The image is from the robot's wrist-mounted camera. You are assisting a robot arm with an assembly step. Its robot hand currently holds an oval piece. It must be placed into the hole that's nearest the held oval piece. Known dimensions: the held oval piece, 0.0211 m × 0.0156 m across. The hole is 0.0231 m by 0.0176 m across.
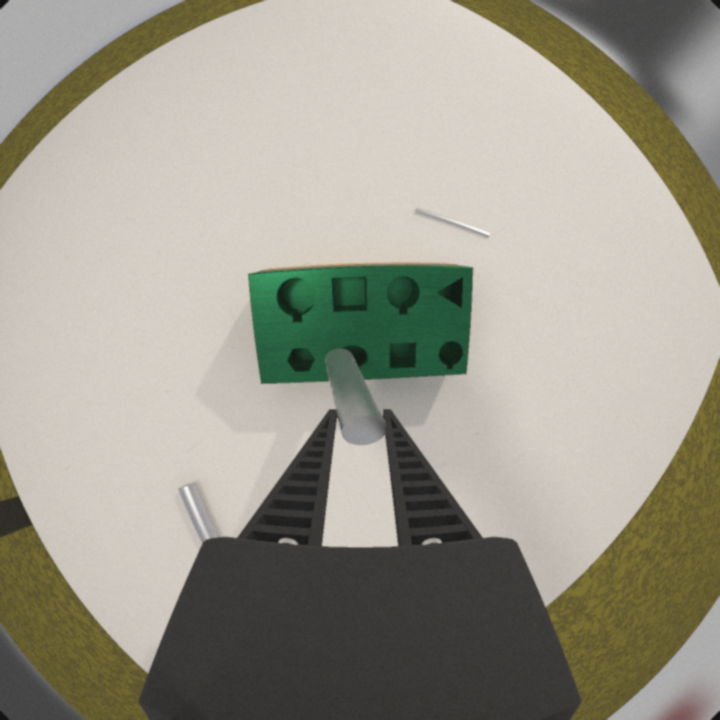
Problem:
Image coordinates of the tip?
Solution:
[338, 358]
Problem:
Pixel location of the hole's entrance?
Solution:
[352, 357]
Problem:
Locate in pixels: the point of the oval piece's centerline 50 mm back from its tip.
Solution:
[348, 385]
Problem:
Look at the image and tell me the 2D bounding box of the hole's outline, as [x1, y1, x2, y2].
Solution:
[336, 346, 367, 368]
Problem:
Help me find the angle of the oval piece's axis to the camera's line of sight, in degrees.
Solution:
20 deg
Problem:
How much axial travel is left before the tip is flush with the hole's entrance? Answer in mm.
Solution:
1.4 mm
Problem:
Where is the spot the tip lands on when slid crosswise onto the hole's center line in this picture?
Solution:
[352, 358]
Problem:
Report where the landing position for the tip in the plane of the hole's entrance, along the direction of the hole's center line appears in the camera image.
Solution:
[338, 357]
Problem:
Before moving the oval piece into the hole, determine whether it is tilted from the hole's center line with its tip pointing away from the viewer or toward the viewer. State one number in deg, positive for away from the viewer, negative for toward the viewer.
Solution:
0
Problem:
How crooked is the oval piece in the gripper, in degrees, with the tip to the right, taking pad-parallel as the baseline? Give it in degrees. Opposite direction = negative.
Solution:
-10
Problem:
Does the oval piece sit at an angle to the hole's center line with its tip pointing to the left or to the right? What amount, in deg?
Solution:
left, 7 deg
